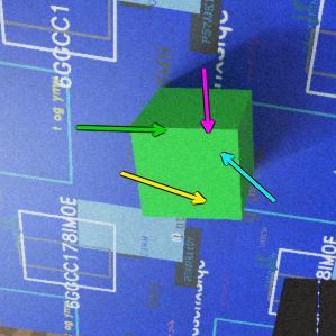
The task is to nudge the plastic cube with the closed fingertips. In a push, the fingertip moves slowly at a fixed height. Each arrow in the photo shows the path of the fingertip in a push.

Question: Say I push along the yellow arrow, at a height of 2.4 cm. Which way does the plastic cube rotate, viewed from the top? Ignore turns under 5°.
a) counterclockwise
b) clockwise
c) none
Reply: a
